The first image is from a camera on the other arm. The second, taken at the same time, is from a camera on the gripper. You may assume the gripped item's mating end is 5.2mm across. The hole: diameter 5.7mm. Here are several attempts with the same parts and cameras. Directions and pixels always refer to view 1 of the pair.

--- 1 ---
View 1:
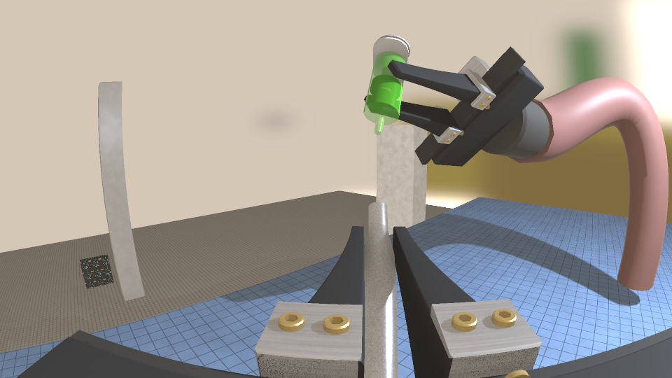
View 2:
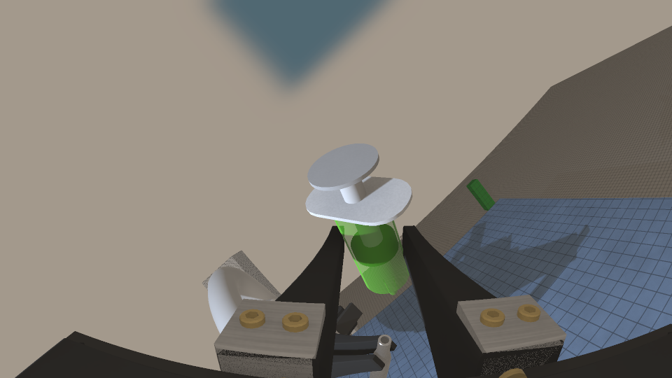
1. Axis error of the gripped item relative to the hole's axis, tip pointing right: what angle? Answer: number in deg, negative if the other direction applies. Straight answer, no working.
-11
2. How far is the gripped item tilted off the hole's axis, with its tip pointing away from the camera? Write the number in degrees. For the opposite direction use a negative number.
14
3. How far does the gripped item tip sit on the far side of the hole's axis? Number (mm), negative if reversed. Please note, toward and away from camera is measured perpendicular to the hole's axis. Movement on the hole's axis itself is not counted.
1.1
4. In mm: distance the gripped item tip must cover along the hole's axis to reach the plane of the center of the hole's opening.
55.2 mm

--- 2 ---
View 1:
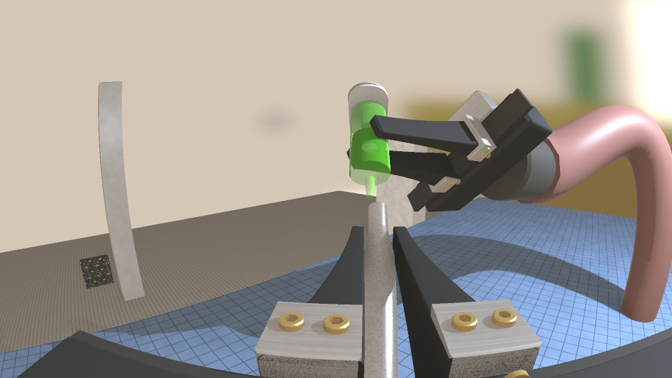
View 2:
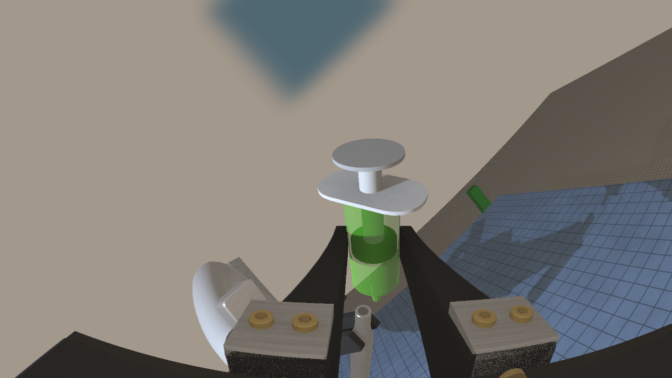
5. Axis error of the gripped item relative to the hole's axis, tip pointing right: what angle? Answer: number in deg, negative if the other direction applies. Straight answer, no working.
0
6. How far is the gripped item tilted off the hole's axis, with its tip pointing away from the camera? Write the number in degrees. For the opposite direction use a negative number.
5
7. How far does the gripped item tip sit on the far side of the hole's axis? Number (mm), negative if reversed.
5.3
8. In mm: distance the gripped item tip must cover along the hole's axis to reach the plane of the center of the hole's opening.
10.5 mm

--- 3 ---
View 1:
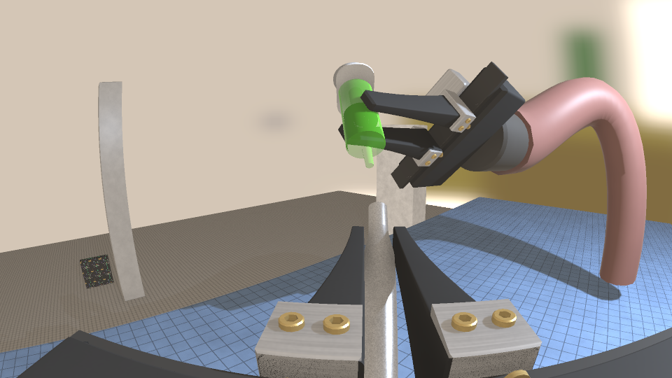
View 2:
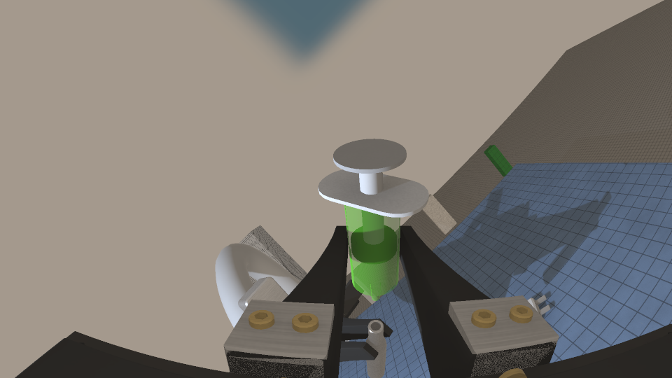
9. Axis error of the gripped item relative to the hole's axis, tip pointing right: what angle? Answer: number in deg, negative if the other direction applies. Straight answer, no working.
7
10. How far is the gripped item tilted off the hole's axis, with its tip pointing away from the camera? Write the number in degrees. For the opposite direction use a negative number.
5
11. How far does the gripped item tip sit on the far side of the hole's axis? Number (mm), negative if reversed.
-2.0
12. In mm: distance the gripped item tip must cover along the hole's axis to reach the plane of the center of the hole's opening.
25.2 mm

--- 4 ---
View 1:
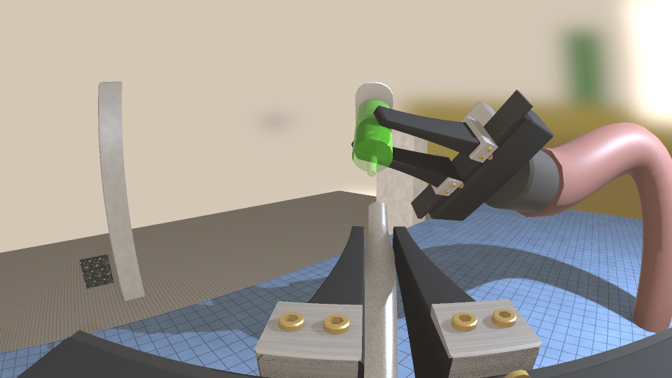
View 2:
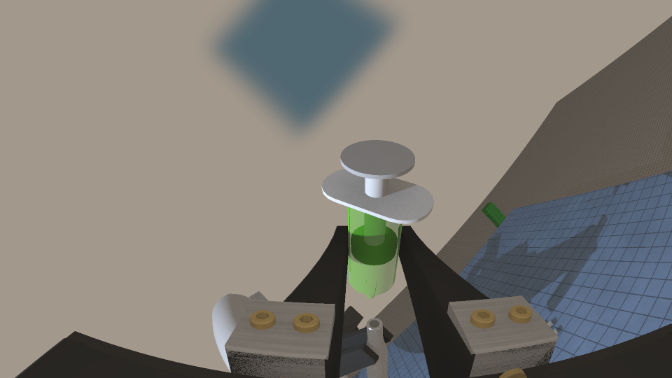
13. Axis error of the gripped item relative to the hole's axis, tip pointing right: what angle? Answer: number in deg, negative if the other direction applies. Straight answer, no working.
-2
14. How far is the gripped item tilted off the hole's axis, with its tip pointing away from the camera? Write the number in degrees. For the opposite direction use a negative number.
-8
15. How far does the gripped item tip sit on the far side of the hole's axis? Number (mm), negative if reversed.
-2.9
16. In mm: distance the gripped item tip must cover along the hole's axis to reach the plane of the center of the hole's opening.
18.7 mm

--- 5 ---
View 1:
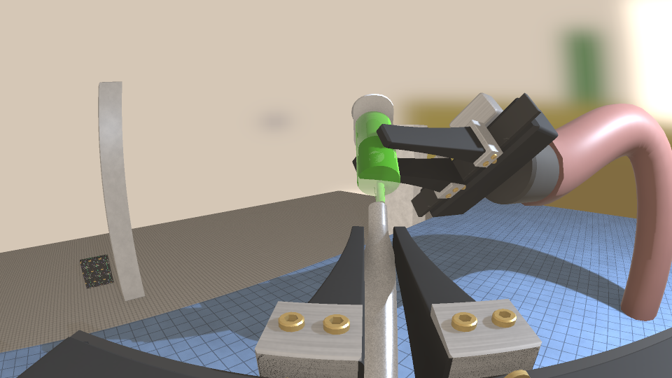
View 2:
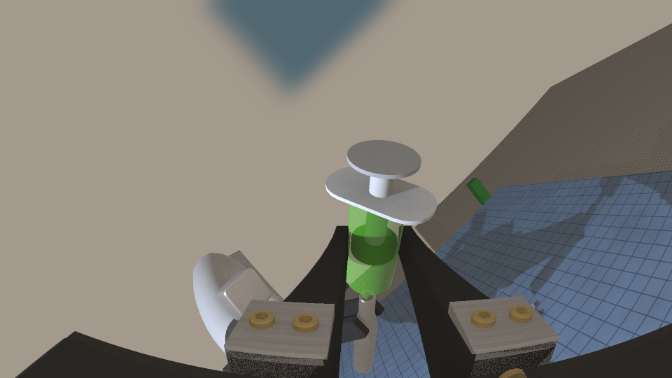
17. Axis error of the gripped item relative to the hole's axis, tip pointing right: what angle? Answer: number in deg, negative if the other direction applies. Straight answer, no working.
2
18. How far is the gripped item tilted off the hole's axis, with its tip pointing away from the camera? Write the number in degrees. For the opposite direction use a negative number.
-3
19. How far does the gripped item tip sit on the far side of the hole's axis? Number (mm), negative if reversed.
0.3
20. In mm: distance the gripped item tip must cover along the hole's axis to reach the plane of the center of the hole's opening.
2.0 mm

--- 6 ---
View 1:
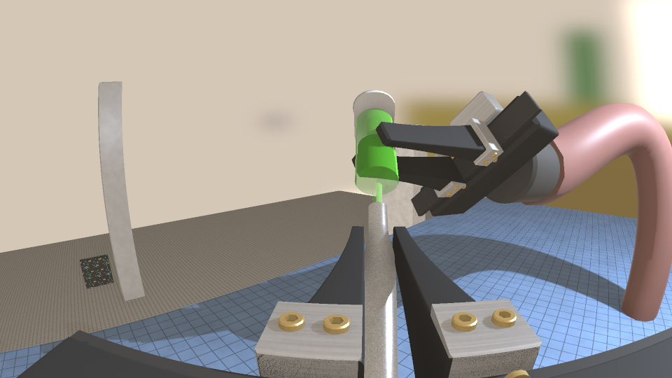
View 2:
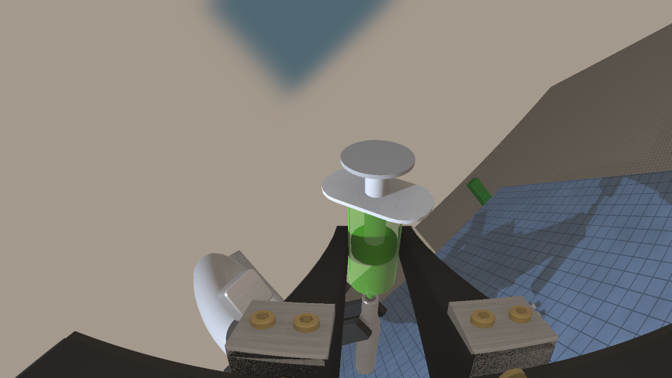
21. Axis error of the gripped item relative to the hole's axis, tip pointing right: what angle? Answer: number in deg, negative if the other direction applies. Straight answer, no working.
0
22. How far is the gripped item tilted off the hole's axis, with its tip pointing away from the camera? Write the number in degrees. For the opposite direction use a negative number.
0
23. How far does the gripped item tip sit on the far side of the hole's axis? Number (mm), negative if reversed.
0.0
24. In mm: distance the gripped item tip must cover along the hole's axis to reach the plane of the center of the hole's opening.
1.5 mm
